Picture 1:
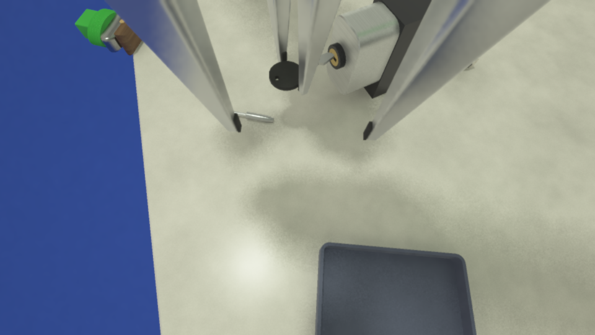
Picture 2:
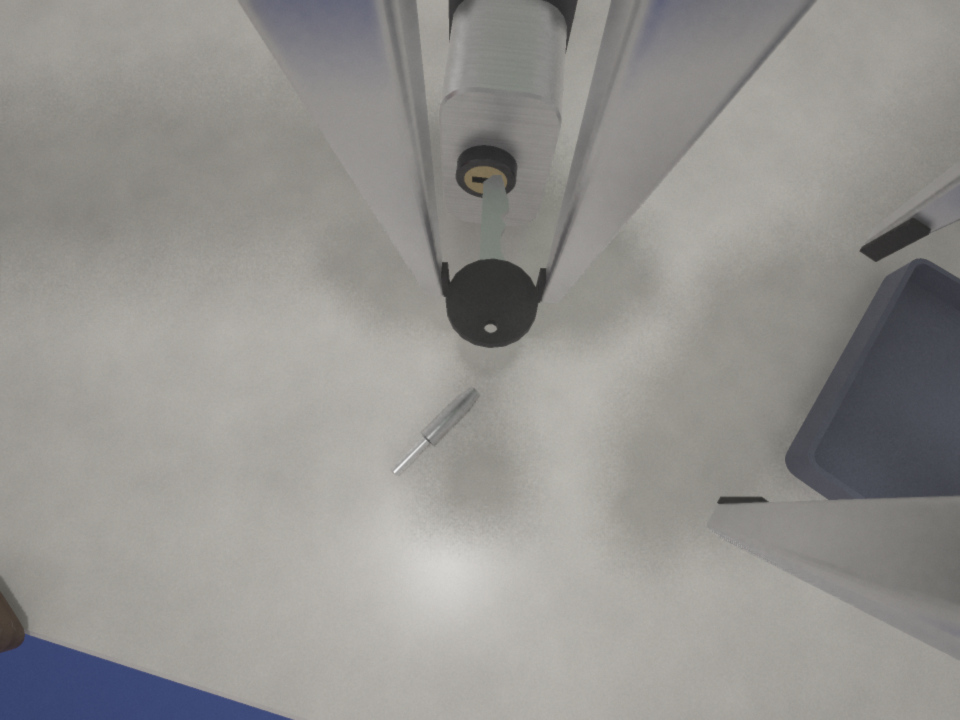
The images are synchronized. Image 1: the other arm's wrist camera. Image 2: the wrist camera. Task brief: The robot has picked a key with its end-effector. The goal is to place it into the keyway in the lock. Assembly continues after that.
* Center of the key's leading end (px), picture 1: (333, 55)
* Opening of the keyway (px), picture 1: (333, 57)
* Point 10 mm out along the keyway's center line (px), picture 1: (323, 61)
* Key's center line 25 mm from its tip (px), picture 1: (307, 66)
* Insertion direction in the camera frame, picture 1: [0.89, -0.41, 0.21]
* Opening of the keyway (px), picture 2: (485, 180)
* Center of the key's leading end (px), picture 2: (497, 177)
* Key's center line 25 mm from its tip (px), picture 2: (494, 244)
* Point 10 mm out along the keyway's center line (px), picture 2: (482, 205)
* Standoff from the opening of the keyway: 3.6 mm
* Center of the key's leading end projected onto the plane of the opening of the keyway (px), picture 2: (498, 168)
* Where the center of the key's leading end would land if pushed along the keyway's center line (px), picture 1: (337, 54)
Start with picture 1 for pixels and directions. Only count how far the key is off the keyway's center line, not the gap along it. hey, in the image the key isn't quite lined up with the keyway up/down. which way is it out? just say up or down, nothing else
up
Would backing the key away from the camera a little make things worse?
No
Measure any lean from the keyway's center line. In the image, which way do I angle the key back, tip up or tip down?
Tip down
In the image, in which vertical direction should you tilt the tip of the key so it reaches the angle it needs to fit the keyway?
Down
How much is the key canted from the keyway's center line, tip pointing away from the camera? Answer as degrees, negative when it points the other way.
2
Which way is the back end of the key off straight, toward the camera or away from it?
Toward the camera, by 2°.
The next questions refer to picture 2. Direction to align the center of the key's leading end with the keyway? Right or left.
Left
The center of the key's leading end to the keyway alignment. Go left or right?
Left
